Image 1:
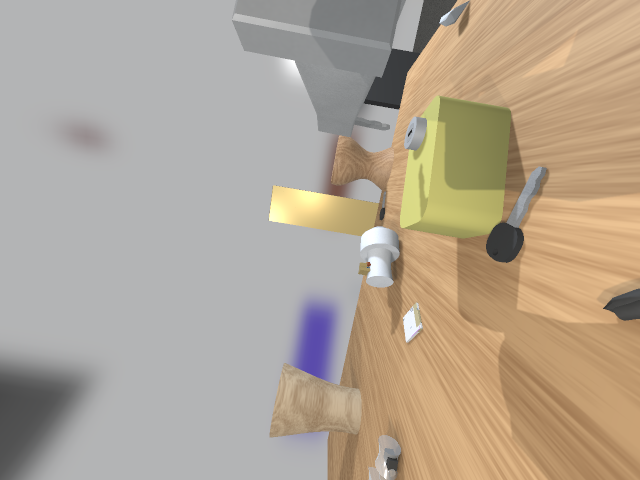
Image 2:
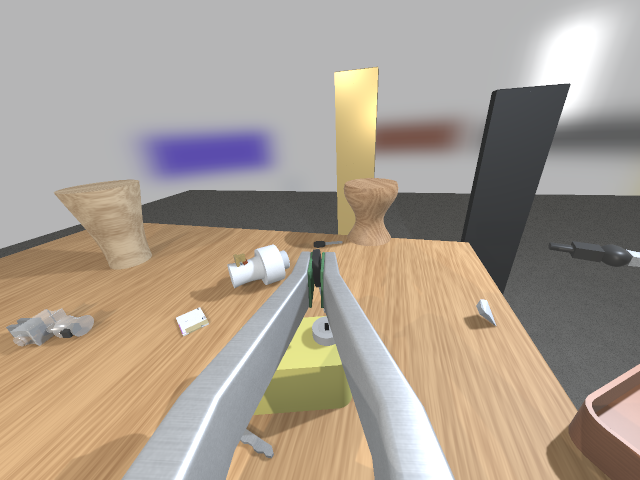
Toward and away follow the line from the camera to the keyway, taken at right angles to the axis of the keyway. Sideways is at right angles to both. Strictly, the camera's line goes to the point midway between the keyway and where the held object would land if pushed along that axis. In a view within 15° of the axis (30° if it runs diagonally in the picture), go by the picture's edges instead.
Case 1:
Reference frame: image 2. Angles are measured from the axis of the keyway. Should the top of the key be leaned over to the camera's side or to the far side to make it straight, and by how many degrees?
To the far side, 11 degrees.
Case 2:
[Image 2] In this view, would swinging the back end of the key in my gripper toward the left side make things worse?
Yes
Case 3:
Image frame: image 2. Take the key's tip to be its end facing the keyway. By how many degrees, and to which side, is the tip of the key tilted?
5° to the right
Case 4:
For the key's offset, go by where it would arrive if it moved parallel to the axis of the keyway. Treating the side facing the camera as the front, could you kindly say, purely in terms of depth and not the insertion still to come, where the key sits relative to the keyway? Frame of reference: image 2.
In front of it
